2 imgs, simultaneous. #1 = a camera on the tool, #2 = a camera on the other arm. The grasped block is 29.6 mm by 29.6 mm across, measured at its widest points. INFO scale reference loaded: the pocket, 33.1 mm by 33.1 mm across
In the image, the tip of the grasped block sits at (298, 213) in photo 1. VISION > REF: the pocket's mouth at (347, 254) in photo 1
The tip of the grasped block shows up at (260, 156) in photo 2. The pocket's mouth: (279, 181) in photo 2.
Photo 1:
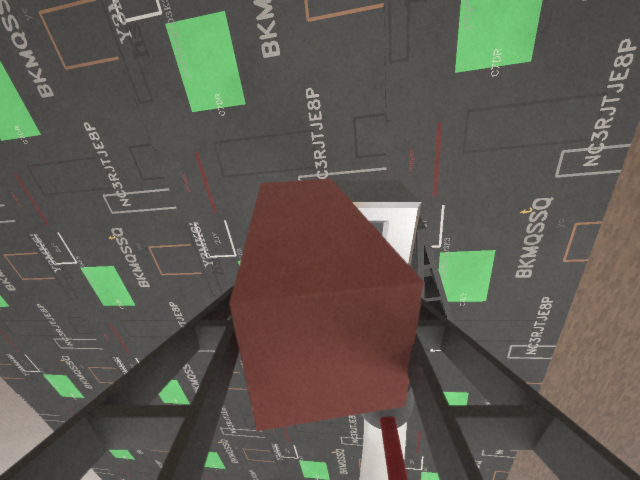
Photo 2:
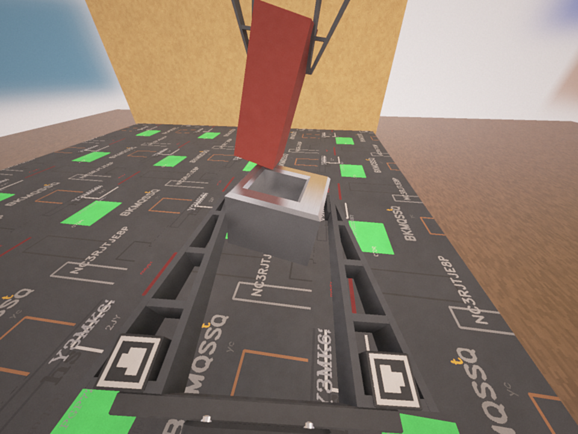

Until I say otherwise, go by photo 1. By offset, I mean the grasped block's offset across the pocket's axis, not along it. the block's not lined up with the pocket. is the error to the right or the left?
to the left

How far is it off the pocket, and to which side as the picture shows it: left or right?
22.5 mm to the left

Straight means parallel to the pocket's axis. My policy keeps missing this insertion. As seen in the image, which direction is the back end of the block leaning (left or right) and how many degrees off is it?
Right, 8.3 degrees

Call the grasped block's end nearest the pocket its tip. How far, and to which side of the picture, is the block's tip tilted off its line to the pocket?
8.3° to the left

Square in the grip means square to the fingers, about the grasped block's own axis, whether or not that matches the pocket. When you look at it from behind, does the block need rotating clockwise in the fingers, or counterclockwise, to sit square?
clockwise

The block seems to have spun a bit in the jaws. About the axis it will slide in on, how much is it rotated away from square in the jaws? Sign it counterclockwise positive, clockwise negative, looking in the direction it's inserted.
1.9°

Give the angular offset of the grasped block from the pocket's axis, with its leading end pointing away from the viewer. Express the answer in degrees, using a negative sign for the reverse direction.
2.3

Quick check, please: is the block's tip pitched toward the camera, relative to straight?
No

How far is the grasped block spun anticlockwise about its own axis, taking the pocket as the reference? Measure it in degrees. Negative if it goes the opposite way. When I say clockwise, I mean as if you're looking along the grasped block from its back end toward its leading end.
1.7

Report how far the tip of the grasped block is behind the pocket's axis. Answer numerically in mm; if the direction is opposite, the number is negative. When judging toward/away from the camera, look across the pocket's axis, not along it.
-24.4

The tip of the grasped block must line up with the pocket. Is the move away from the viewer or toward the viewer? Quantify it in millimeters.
away, 24.4 mm
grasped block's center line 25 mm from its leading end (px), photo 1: (303, 235)
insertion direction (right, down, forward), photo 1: [0.00, -0.45, 0.89]
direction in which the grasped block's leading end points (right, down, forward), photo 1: [-0.14, -0.40, 0.90]
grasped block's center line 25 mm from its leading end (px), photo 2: (266, 123)
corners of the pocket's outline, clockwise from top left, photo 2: (264, 166), (307, 177), (297, 200), (246, 187)
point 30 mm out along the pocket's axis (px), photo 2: (284, 136)
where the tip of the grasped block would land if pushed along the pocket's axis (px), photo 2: (259, 161)
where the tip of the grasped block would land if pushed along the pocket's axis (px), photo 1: (299, 210)

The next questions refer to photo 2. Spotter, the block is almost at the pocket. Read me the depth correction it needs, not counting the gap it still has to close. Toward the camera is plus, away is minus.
+29.4 mm
